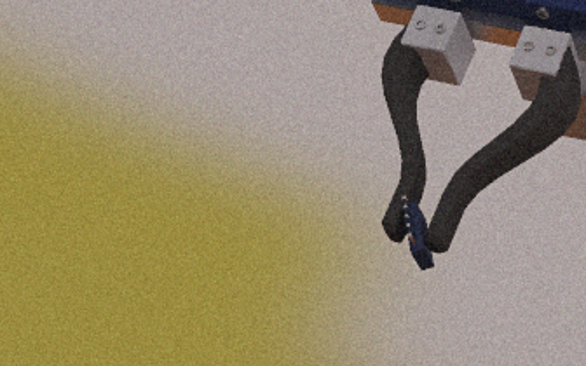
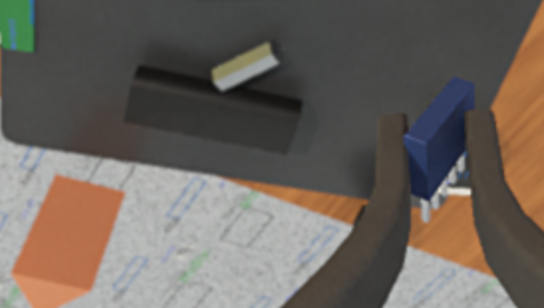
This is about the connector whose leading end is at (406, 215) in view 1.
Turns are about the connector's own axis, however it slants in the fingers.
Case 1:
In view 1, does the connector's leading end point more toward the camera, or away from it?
Toward

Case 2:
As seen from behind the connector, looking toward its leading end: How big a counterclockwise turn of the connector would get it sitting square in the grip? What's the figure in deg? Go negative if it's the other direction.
32

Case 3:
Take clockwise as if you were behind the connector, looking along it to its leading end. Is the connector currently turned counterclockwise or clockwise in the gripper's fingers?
Clockwise

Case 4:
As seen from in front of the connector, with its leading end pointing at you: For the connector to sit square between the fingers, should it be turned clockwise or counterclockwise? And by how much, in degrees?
Clockwise, 32 deg
